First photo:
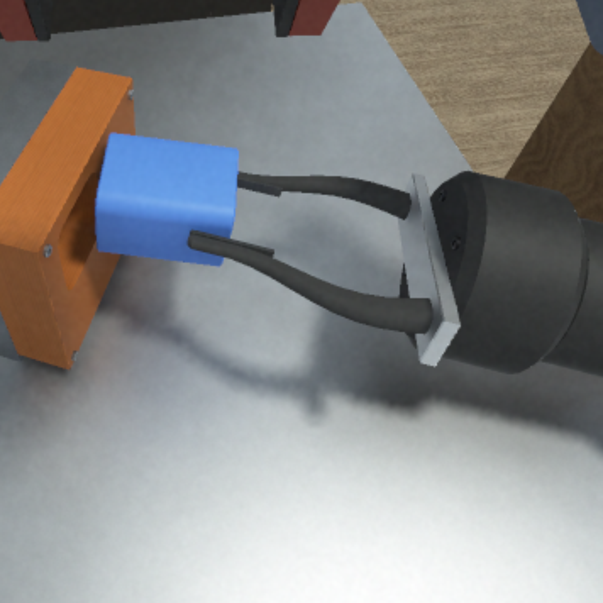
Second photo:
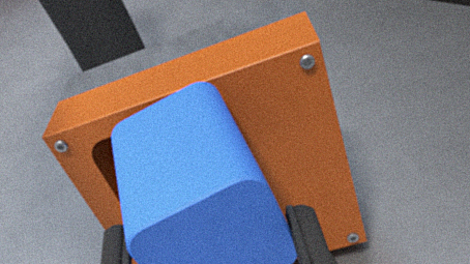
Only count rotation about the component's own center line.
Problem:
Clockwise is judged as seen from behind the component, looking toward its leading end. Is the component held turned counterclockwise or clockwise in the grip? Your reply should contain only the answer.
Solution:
counterclockwise
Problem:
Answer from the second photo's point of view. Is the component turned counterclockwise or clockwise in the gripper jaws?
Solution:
counterclockwise
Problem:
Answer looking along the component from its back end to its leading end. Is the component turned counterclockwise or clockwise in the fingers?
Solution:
counterclockwise
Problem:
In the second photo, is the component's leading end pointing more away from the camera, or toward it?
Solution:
away
